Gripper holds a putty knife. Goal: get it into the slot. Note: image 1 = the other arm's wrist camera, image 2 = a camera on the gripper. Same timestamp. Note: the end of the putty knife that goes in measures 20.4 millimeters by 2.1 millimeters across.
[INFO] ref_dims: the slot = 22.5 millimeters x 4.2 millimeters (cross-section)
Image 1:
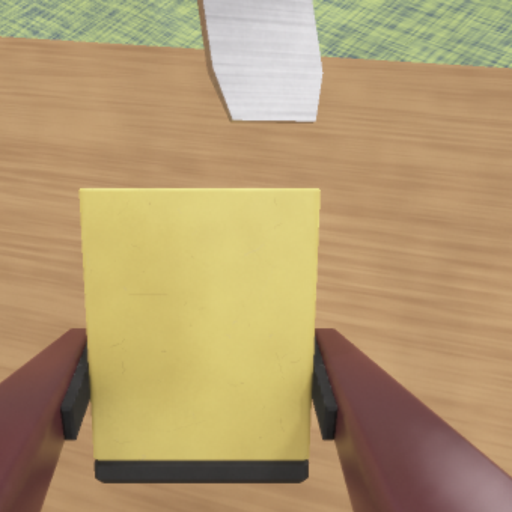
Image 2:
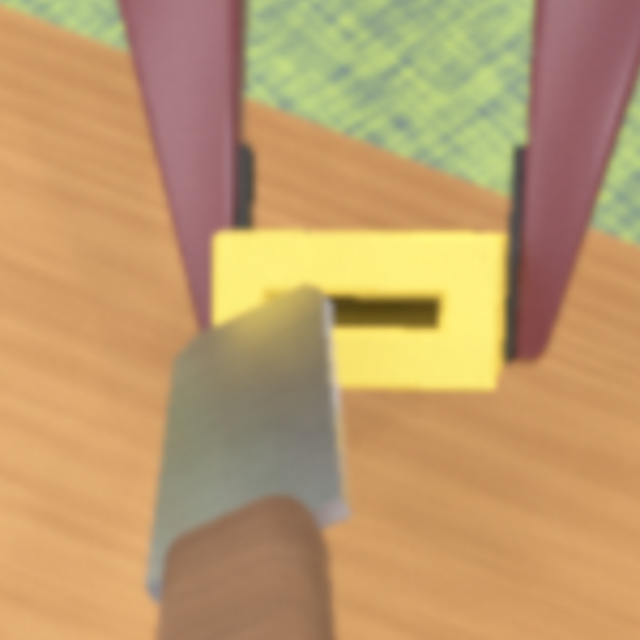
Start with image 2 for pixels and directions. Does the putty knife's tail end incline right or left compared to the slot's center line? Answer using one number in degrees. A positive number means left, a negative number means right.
-8.3

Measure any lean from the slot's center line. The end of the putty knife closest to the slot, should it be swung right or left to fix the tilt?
It should be swung right.

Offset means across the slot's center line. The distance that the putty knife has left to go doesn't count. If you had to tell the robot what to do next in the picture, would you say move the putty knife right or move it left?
I'd say move it right.

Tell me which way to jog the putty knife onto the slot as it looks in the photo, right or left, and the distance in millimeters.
Right, 12 millimeters

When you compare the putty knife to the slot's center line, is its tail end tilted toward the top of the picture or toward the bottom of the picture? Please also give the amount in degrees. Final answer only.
Down, 14.1 degrees

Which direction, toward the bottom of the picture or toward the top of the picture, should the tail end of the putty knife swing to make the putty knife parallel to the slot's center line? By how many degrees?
Up, 14.1 degrees

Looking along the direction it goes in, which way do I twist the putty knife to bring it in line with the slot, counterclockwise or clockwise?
Twist it 25.1° clockwise.

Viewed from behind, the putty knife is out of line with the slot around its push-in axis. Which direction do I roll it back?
Clockwise
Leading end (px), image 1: (274, 121)
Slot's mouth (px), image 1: (201, 187)
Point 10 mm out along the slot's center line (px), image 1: (200, 124)
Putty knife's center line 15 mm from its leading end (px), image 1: (260, 30)
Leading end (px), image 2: (251, 312)
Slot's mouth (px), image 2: (354, 312)
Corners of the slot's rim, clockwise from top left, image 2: (269, 294), (440, 297), (439, 330), (269, 327)
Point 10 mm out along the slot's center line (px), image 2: (346, 316)
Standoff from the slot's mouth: 10 mm
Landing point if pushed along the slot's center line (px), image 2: (263, 308)
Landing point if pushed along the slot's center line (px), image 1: (272, 187)

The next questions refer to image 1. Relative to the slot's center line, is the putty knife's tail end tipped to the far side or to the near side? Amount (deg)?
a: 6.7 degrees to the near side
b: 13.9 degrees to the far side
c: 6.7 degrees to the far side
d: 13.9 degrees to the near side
b

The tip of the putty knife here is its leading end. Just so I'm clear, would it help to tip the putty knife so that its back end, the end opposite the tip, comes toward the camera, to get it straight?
Yes
